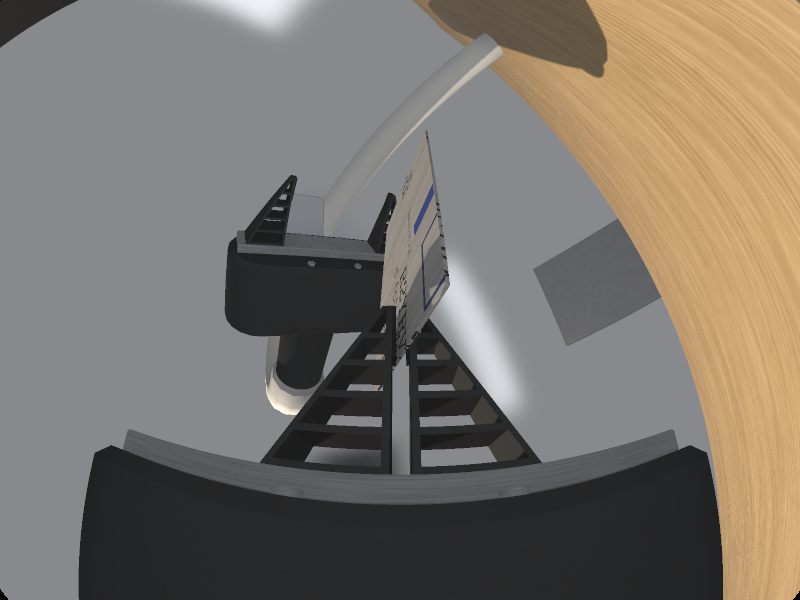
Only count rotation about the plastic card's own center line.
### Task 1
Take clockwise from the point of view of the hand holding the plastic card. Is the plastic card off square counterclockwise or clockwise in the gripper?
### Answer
clockwise
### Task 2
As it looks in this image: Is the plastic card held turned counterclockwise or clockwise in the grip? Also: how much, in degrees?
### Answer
clockwise, 18.0°
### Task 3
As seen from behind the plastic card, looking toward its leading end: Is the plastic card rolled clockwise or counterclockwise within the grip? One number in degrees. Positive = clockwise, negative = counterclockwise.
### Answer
18.0
